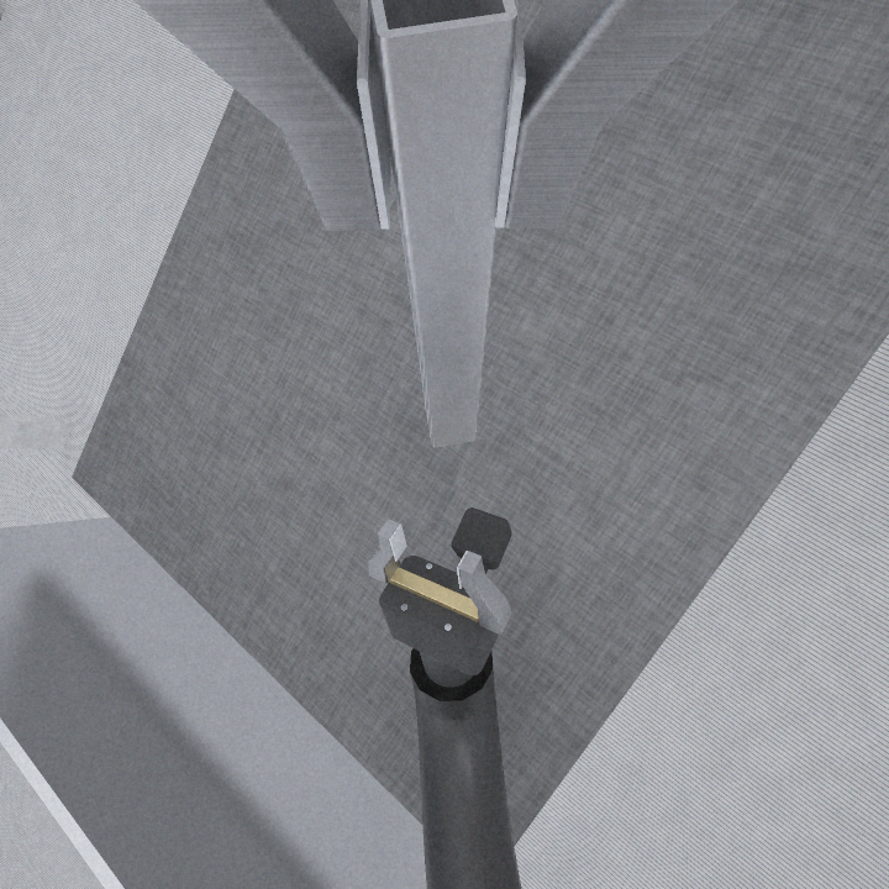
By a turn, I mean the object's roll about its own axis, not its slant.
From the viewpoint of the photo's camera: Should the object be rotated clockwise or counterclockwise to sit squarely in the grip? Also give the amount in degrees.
9 deg clockwise
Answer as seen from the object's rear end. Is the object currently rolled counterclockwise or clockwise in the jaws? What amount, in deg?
9 deg counterclockwise
